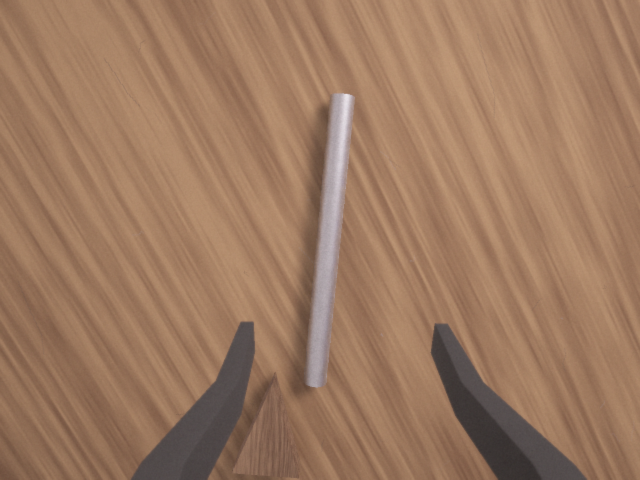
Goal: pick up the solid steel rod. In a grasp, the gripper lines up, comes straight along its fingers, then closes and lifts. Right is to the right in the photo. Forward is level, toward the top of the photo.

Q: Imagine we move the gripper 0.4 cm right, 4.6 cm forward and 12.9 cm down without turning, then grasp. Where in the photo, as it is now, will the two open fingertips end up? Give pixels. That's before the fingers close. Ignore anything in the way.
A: (288, 196) and (386, 197)

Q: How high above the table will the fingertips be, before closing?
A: 2.2 cm

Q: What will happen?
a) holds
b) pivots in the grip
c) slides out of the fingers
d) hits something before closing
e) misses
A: e

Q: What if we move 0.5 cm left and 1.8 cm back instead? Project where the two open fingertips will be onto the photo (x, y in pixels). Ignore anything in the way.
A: (241, 384) and (416, 385)

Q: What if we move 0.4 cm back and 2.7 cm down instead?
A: (264, 323) and (415, 324)

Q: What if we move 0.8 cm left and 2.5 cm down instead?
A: (244, 315) and (397, 317)

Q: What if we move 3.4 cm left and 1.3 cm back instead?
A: (159, 372) and (335, 374)
